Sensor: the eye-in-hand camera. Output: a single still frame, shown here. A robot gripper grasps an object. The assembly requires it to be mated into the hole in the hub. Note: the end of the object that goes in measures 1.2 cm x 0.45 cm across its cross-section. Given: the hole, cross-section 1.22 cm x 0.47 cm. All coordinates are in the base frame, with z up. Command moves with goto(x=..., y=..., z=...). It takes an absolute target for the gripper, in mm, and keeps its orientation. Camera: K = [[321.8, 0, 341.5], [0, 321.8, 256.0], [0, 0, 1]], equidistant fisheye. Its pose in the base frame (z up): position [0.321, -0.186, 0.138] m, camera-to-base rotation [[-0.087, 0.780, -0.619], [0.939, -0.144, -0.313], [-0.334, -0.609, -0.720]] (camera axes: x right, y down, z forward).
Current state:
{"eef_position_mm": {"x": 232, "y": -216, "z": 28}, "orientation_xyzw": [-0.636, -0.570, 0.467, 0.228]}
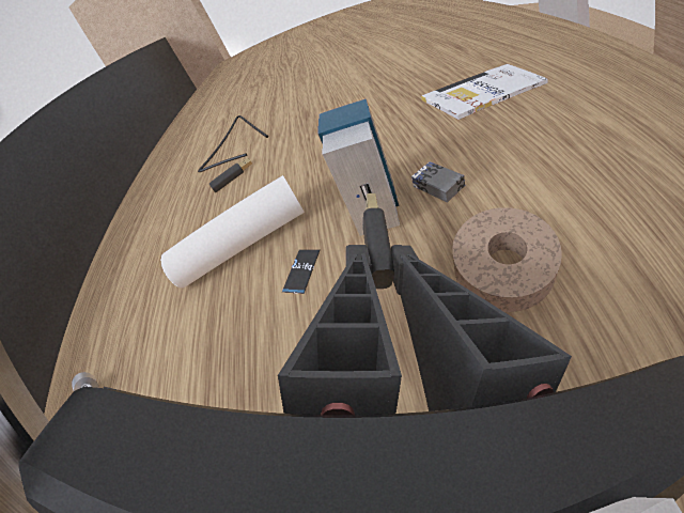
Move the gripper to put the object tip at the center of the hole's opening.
goto(x=224, y=-218, z=28)
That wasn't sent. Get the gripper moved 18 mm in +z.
goto(x=232, y=-216, z=46)
